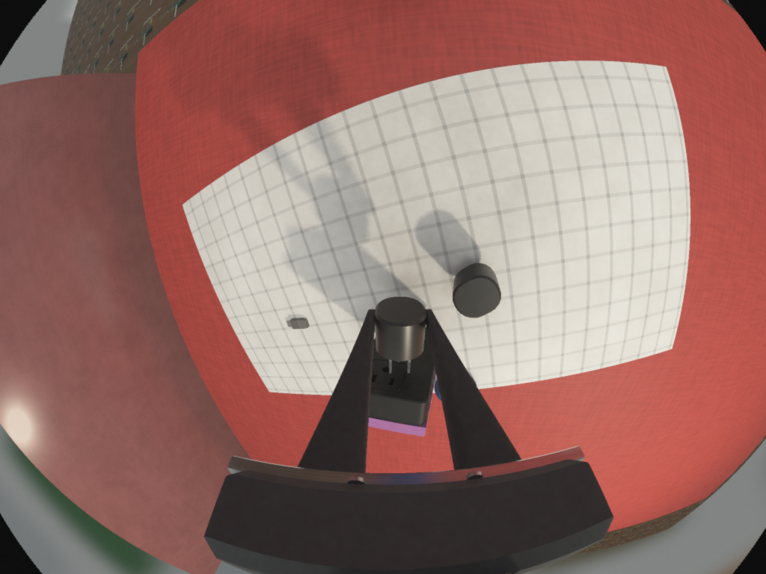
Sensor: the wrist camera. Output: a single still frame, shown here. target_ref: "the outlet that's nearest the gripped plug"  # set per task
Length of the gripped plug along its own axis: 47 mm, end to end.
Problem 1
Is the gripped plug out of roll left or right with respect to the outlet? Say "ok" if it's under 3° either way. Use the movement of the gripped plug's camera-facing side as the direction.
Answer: right

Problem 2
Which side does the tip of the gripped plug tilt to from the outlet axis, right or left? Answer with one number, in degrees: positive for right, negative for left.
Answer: 0

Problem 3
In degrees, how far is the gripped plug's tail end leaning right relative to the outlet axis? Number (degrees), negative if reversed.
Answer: 0

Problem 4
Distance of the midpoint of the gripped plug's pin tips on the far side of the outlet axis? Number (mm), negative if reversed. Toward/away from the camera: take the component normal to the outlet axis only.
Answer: 6.5
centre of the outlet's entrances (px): (384, 374)
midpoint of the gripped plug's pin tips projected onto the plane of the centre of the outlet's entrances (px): (399, 368)
